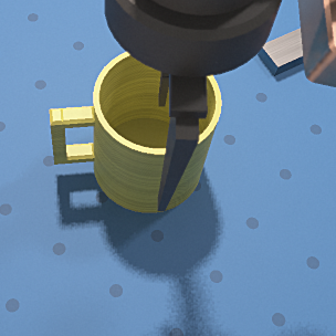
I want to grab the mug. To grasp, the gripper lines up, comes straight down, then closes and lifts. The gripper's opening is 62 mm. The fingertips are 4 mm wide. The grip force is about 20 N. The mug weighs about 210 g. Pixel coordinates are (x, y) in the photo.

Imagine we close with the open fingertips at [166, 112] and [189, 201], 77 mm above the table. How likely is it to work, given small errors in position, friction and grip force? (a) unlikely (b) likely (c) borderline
b
